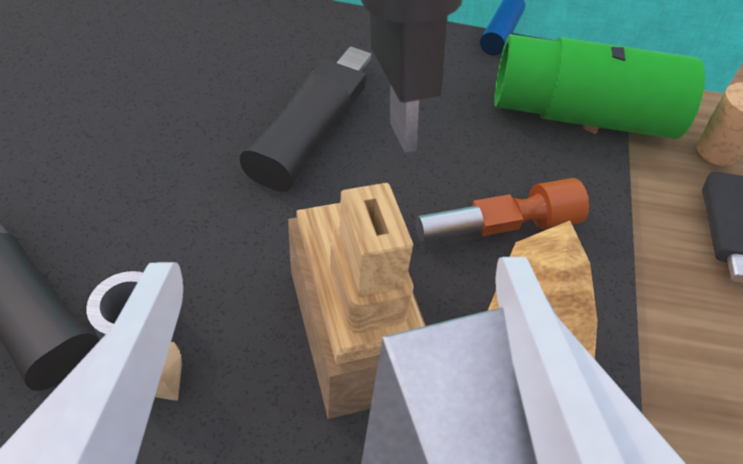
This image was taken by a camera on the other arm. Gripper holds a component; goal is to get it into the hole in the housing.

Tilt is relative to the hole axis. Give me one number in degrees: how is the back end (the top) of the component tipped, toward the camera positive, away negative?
-4°
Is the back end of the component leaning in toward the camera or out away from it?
away
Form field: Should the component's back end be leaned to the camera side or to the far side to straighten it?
The back end should be leaned 4° to the camera side.
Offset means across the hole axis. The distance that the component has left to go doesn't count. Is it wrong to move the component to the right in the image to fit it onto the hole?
Yes
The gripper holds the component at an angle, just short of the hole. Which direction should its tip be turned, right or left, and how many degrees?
Left, 5 degrees
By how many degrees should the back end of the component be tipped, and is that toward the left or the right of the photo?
5°, toward the right.
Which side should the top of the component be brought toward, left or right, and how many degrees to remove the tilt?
Right, 5°
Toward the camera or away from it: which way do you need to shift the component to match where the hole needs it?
Toward
